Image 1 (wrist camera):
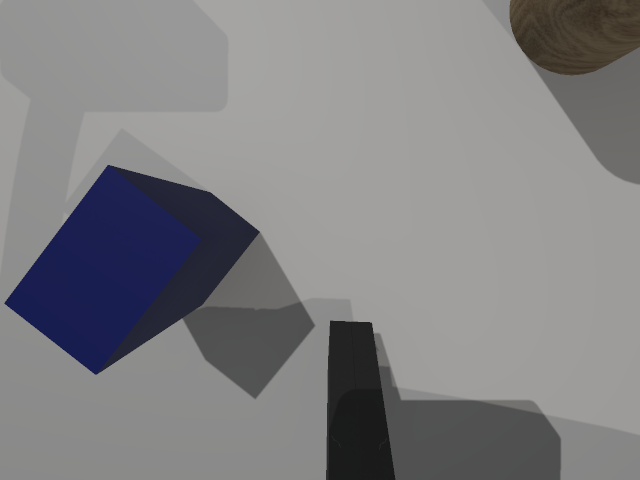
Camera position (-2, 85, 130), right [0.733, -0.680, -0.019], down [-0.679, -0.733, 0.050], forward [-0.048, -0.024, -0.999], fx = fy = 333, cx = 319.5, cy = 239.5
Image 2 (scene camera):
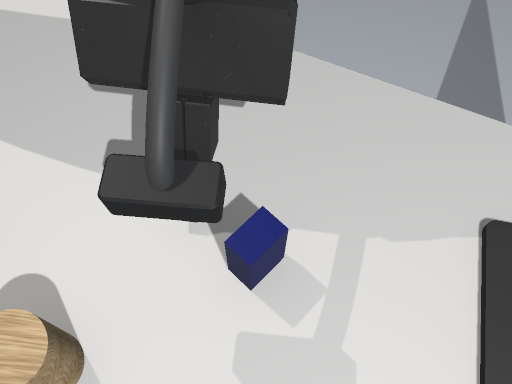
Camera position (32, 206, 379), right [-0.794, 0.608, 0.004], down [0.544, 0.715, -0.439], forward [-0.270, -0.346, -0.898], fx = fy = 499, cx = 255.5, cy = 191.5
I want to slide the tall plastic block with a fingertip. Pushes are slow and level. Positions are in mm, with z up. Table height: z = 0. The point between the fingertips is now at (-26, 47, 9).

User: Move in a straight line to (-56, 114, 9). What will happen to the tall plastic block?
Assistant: It slides, and turns clockwise by about 50° (seen from above).

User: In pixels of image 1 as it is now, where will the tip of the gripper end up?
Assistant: (166, 264)

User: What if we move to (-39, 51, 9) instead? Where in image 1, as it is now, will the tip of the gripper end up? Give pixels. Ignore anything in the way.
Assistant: (314, 357)

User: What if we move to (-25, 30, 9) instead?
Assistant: (382, 374)

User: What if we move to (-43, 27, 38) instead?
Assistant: (359, 467)
